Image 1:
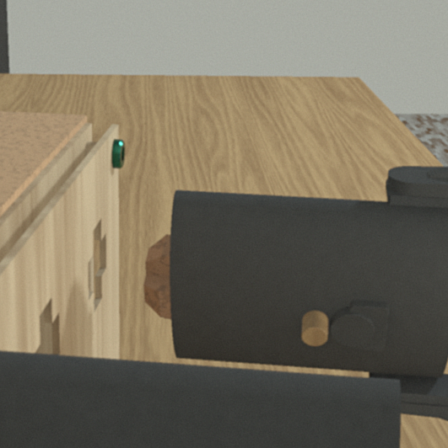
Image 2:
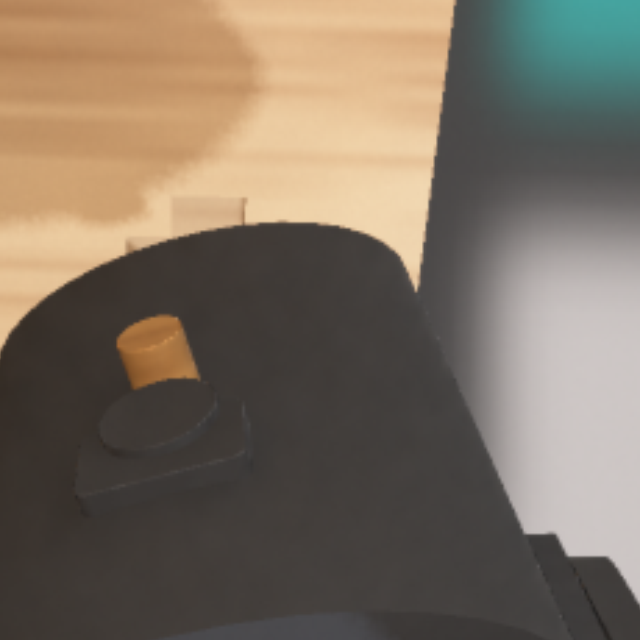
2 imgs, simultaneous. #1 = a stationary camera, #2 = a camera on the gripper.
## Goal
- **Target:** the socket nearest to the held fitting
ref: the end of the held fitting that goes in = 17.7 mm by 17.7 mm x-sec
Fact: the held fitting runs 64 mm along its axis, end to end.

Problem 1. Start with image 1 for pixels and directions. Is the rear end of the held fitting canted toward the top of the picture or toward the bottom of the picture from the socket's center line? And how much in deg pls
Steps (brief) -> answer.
Tip at (148, 275)
50 mm back along its center line: (382, 290)
If it were straight, that would be at (382, 290)
The difference has a component of 0.0 px toward the bottom of the picture
At about 4.75 px/mm, that's 0.0 / 4.75 = 0.0 mm
Its rear end leans asin(0.0 / 50) = 0° that way
Answer: 0°

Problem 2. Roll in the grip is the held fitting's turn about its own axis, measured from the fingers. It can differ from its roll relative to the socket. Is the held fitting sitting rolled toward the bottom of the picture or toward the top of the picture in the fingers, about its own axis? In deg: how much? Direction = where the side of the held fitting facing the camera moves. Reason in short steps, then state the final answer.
Across its tip, its midline runs from (146, 255) to (149, 295)
Square in the fingers, that would run from (148, 251) to (148, 299)
So it's rolled about 15° toward the bottom of the picture
Answer: Down, 15°

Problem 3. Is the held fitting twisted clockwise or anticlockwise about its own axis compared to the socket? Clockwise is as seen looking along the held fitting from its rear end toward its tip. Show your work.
Across its tip, its midline runs from (146, 255) to (149, 295)
Matched to the socket, that would run from (148, 251) to (148, 300)
So it's rolled about 19° anticlockwise
Answer: Anticlockwise

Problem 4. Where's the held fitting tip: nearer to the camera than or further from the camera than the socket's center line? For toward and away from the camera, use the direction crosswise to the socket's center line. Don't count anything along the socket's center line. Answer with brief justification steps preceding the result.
Image 1: tip at (148, 275), socket at (97, 265)
Image 2: tip at (198, 302), socket at (205, 271)
Let g be the gap along the axis, d the offset away from image 1's camera, and s the offset downward in image 1
s ≈ 1.5 mm
In image 1 it looks 11.0 mm out along the axis: 0.98 g + 0.19 d = 11.0
In image 2 it looks 3.3 mm out along the axis: 0.41 g + 0.81 d - 0.42 s = 3.3
Solving: g = 11.4 mm, d = -0.9 mm
Answer: Nearer

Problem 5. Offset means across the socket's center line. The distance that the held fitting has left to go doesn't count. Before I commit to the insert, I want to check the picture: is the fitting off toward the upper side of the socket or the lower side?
It's off toward the lower side in the picture.
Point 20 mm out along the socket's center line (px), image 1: (188, 271)
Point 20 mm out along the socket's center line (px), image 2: (209, 350)
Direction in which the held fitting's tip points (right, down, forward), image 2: [0.00, -0.41, 0.91]
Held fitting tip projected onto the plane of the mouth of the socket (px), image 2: (196, 260)
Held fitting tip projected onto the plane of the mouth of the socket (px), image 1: (96, 272)

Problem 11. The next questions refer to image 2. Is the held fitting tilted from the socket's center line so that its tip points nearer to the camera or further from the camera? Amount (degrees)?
0°

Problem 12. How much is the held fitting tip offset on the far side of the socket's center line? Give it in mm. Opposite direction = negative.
-1.5

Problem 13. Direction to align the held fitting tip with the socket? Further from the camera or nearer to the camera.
Further
